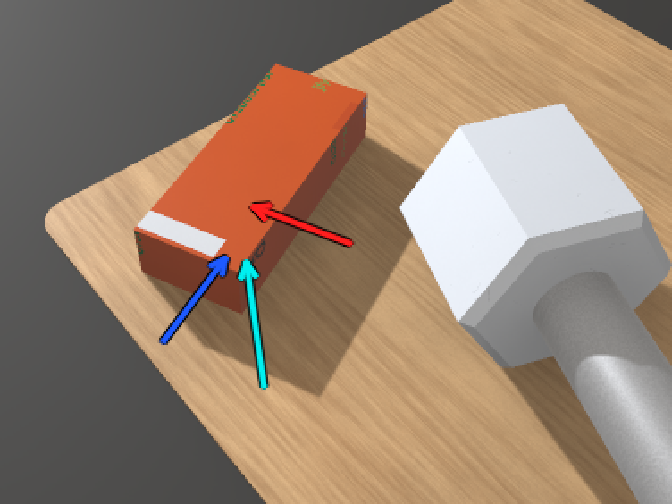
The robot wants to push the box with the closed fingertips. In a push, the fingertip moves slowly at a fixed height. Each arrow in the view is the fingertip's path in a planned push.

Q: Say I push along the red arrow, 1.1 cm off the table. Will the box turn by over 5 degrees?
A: Yes
